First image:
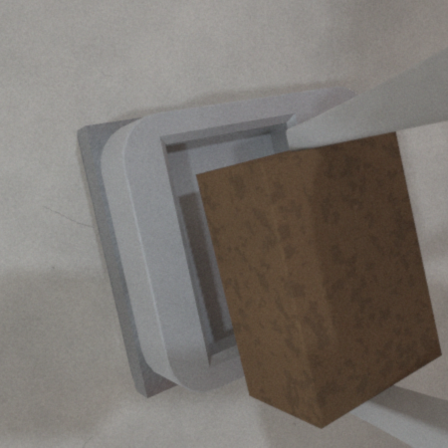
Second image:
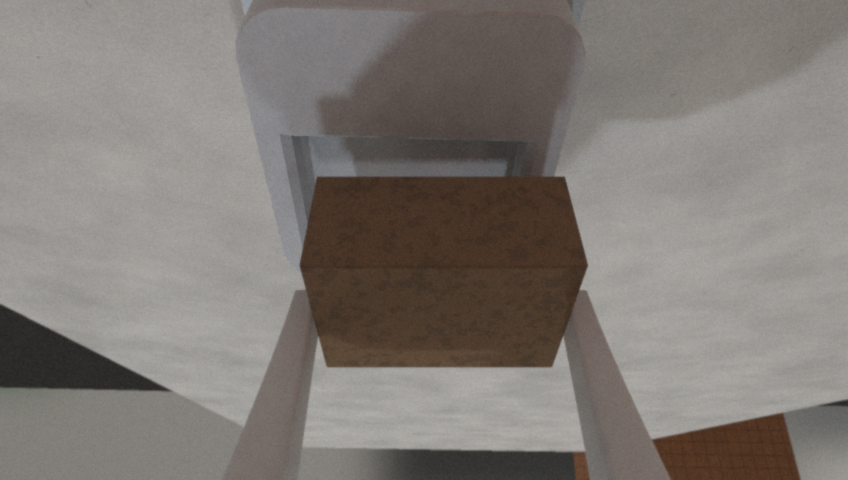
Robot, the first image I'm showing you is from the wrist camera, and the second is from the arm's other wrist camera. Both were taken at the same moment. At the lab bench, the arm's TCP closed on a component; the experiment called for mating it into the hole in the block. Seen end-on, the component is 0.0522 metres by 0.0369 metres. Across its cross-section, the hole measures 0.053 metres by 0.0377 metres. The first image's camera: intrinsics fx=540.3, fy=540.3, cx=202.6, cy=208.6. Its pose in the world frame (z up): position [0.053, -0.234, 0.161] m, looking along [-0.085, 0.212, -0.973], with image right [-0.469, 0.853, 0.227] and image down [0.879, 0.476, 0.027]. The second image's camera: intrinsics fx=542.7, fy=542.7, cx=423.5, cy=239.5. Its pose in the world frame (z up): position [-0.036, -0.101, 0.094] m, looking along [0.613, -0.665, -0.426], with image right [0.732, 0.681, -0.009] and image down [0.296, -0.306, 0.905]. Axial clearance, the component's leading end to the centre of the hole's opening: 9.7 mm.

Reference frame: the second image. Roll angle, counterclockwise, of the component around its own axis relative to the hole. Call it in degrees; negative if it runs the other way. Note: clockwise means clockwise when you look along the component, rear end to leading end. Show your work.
Across its leading end, its midline runs from (328, 234) to (549, 234)
Matched to the hole, that would run from (328, 231) to (548, 236)
So it's rolled about 2° counterclockwise
Final answer: 2

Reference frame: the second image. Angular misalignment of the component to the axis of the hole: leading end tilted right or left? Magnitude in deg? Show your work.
Leading end at (439, 234)
20 mm back along its center line: (440, 303)
If it were straight, that would be at (440, 303)
The difference has a component of 0.0 px left
At about 4.73 px/mm, that's 0.0 / 4.73 = 0.0 mm
Its rear end leans asin(0.0 / 20) = 0° that way
Final answer: 0°

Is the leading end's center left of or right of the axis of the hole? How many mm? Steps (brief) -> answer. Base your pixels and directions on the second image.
Leading end at (439, 234), hole at (408, 205)
Gap along the axis ≈ 9.7 mm
Pushed straight in, it lands at (438, 205)
Its miss has a component of 29.7 px right
Scale that way ≈ 4.03 px/mm
Offset = 29.7 / 4.03 = 7.4 mm
Final answer: 7.4 mm right
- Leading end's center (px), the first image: (284, 262)
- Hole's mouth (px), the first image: (255, 233)
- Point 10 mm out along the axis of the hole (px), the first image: (279, 233)
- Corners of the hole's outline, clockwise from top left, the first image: (169, 143), (291, 121), (328, 309), (215, 357)
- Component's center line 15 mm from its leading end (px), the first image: (327, 266)
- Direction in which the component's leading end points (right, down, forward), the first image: [-0.49, 0.04, 0.87]
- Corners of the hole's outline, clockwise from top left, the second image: (289, 141), (528, 147), (504, 256), (310, 252)
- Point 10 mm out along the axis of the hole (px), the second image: (407, 234)
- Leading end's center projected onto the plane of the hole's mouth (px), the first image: (261, 261)
